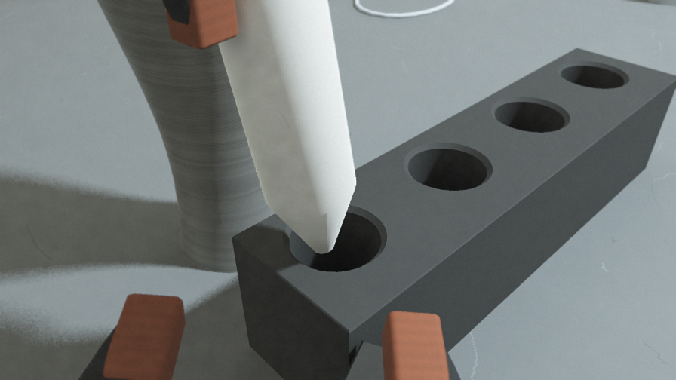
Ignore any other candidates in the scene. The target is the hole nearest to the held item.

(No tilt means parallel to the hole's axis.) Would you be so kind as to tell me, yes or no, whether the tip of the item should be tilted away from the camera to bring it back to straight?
No
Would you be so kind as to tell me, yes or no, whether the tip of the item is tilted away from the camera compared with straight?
Yes
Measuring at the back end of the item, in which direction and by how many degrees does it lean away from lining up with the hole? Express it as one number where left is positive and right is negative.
+7.8°
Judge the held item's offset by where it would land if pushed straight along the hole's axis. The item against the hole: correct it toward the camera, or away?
away
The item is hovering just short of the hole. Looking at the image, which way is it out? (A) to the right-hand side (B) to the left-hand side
B
